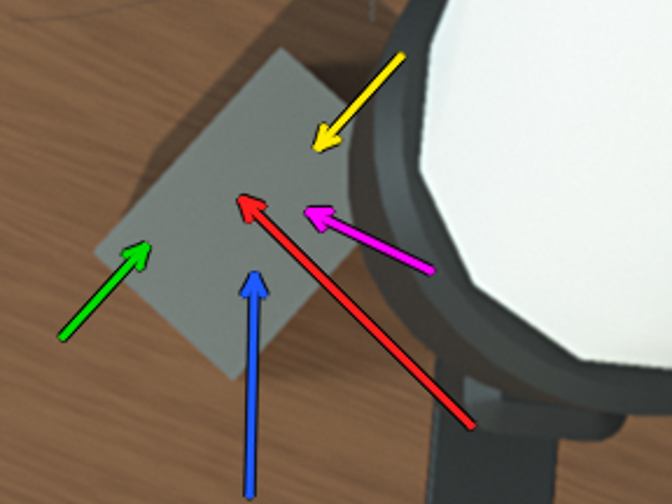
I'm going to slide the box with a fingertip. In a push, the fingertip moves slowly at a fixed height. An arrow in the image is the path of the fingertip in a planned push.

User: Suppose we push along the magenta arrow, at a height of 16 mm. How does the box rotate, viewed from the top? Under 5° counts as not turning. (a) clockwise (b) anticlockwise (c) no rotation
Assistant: b

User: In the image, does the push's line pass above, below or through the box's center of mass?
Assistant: Above it

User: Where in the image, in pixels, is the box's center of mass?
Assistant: (256, 217)

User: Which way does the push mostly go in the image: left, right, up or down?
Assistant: left

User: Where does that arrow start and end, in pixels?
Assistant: From (430, 270) to (309, 211)
